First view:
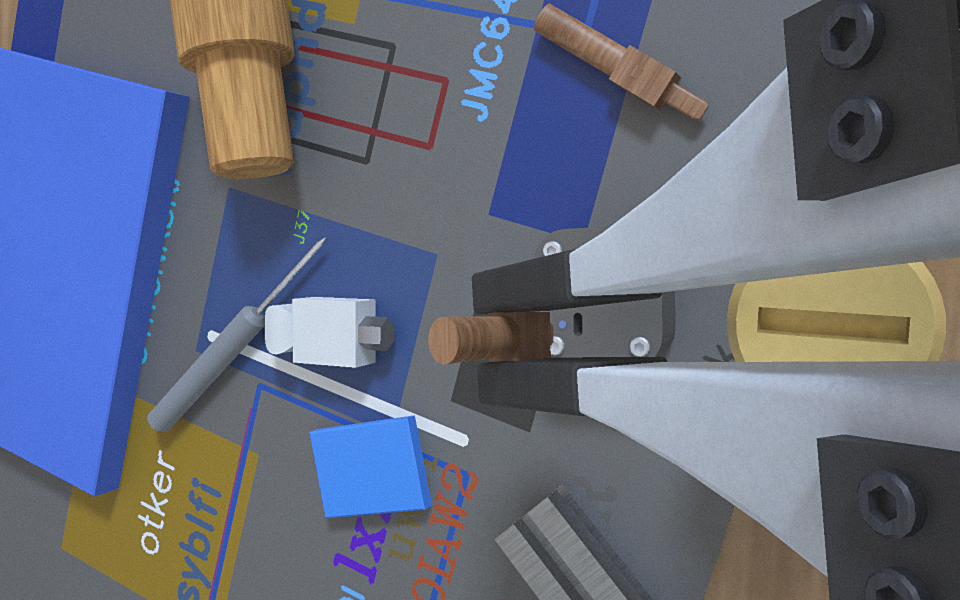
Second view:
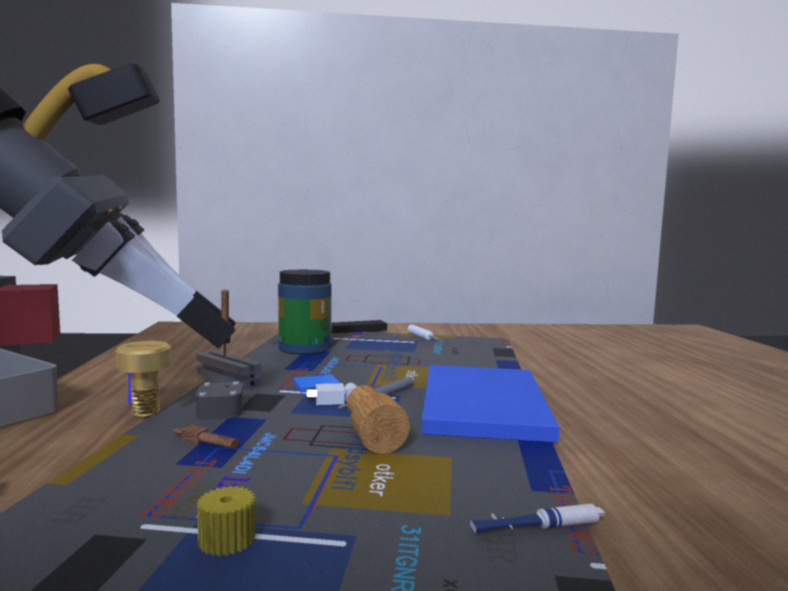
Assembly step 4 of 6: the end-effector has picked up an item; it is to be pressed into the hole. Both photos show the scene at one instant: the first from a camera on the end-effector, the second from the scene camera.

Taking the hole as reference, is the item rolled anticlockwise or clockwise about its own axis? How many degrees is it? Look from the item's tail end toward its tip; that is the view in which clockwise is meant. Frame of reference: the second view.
Anticlockwise, 1°
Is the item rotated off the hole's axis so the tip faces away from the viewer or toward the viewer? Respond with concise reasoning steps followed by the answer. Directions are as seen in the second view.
If it were straight, the item would be seen about 76° from end-on
It's seen about 72° from end-on
Its tail end leans 76 - 72 = 4° toward the viewer, so its tip points away from the viewer
So: Away
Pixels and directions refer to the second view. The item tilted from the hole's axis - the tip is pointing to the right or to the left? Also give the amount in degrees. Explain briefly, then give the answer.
Tip at (224, 355)
50 mm back along its center line: (225, 292)
If it were straight, that would be at (223, 291)
The difference has a component of 1.3 px to the right
At about 1.36 px/mm, that's 1.3 / 1.36 = 1.0 mm
Its tail end leans asin(1.0 / 50) = 1° that way, so its tip points to the left
So: Left, 1°
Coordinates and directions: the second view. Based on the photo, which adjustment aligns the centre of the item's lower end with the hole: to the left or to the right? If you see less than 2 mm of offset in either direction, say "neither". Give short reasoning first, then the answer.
Tip at (224, 355), hole at (227, 386)
Gap along the axis ≈ 25.4 mm
Pushed straight in, it lands at (225, 386)
Its miss has a component of 1.8 px to the left
Scale that way ≈ 1.33 px/mm
Offset = 1.8 / 1.33 = 1.4 mm
So: neither
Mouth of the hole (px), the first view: (577, 324)
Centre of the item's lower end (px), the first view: (550, 334)
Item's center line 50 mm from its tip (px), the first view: (448, 340)
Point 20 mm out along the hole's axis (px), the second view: (226, 361)
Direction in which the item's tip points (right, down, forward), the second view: [-0.07, 0.98, 0.20]
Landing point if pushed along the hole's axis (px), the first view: (583, 324)
